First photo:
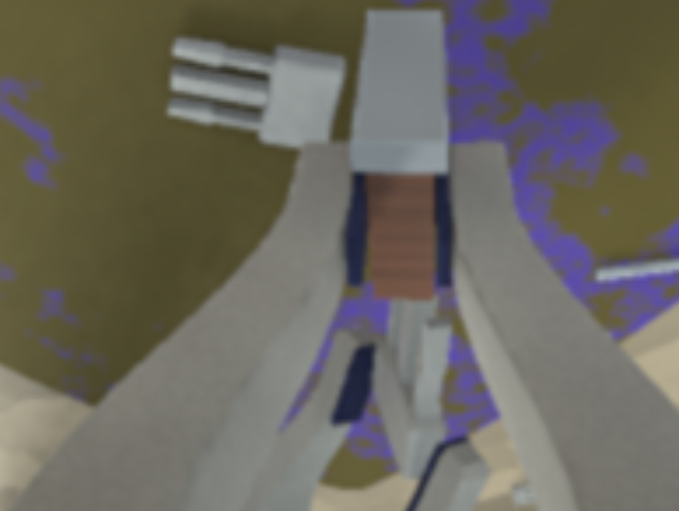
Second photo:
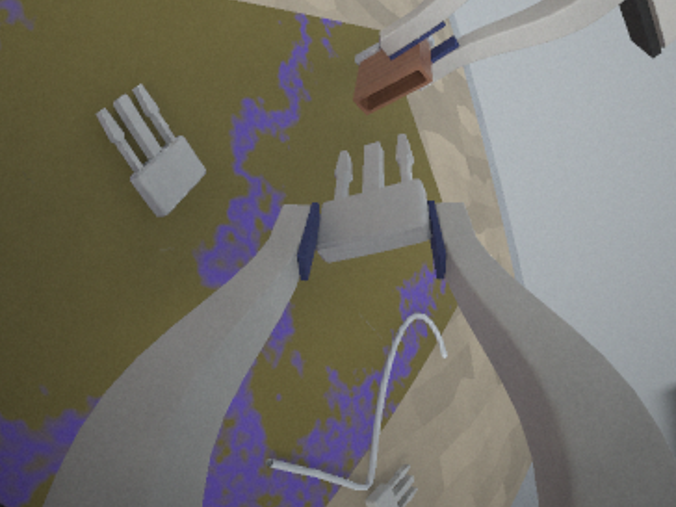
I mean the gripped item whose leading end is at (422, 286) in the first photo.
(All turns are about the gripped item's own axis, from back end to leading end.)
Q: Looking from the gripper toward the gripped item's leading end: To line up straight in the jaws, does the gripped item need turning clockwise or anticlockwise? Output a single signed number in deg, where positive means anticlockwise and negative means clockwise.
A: -18
